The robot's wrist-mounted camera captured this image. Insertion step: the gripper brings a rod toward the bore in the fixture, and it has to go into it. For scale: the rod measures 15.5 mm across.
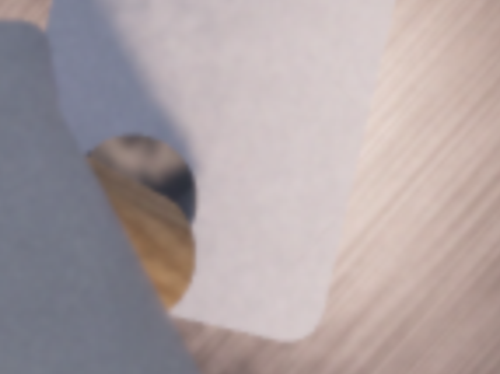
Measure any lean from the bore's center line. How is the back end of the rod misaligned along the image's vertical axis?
Tilted up
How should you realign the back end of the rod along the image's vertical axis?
Tilt it down
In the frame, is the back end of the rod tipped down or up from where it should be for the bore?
up
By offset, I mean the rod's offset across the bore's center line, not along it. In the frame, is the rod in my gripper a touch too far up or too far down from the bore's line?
down
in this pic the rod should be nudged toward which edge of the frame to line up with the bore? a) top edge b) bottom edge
a
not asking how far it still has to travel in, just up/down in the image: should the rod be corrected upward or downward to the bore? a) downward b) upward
b
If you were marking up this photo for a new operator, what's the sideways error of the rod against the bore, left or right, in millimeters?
Right, 1.1 mm
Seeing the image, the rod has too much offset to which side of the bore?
The right
